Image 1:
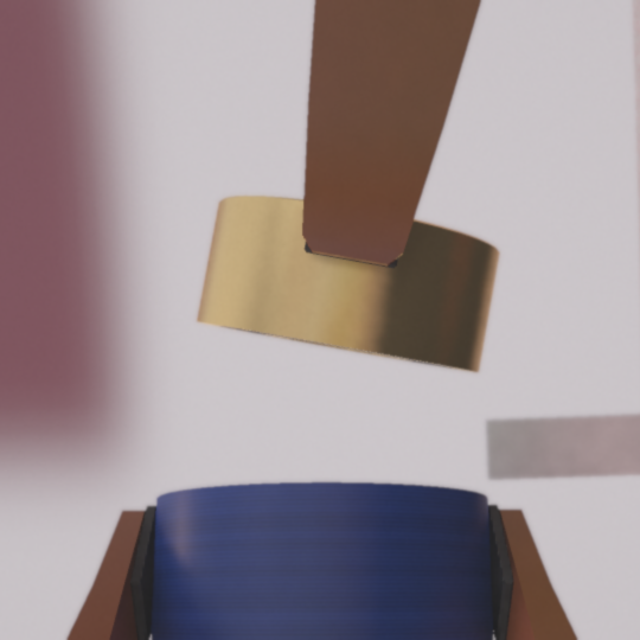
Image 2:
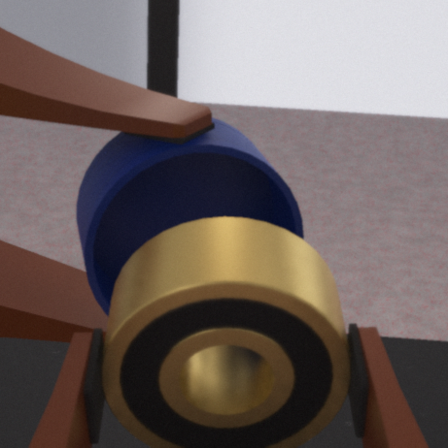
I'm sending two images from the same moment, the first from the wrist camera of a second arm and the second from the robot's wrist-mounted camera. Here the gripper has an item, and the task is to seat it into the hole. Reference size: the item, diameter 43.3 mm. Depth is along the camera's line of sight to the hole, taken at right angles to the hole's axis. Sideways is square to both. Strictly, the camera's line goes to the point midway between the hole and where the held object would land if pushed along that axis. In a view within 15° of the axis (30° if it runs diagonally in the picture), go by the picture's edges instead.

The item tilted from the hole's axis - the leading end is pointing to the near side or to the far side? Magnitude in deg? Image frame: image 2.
5.4 deg to the near side
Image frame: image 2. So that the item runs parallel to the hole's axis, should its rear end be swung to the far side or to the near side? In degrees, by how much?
5.4 deg to the near side
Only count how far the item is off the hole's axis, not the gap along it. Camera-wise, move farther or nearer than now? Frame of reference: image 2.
Nearer
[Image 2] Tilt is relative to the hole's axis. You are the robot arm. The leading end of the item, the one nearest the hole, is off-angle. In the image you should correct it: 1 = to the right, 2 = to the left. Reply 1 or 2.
2
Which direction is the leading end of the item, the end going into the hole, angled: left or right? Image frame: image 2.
right
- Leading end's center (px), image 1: [337, 347]
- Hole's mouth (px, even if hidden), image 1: [322, 500]
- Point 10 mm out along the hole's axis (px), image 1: [322, 431]
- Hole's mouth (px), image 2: [197, 250]
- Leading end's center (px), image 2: [225, 311]
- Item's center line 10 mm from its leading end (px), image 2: [226, 347]
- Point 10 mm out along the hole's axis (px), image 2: [207, 271]
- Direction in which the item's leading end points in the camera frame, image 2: [-0.03, -0.53, 0.85]
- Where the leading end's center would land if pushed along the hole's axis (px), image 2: [201, 259]
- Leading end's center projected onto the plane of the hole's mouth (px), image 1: [338, 500]
